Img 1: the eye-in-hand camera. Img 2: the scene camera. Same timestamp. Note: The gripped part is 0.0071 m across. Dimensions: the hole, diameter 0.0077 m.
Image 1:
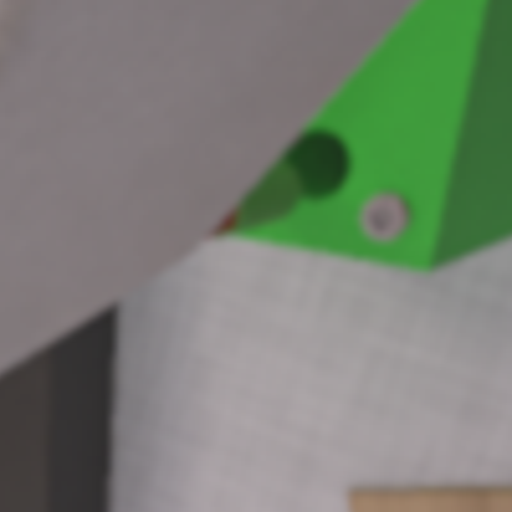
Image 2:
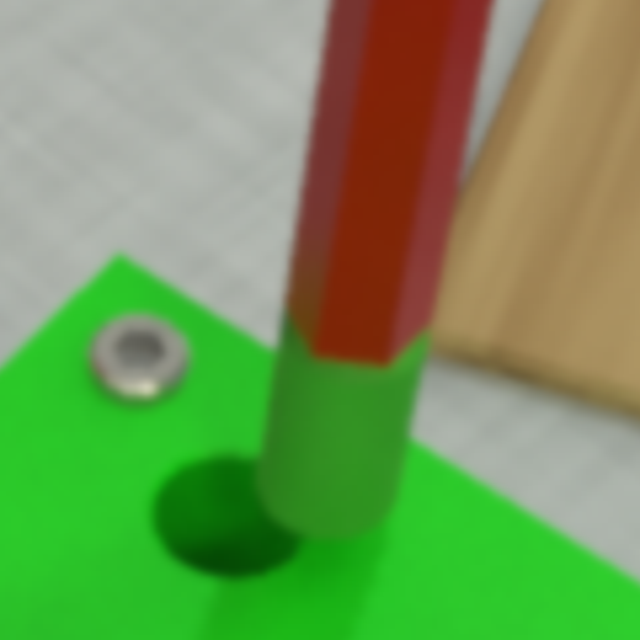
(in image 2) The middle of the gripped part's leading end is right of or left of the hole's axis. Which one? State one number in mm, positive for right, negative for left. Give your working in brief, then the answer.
Leading end at [326, 493], hole at [229, 513]
Gap along the axis ≈ 1.6 mm
Pushed straight in, it lands at [322, 512]
Its miss has a component of 92.6 px right
Scale that way ≈ 20.07 px/mm
Offset = 92.6 / 20.07 = 4.6 mm
Answer: 4.6
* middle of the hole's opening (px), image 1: [316, 164]
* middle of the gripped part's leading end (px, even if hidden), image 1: [275, 189]
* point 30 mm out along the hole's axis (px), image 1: [177, 205]
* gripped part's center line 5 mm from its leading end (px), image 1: [253, 195]
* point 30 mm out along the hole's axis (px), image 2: [287, 116]
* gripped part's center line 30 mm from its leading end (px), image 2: [395, 91]
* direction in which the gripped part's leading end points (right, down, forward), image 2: [0.02, 0.53, 0.84]
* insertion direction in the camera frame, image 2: [0.02, 0.53, 0.84]
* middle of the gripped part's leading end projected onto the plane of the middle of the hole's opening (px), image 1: [282, 187]
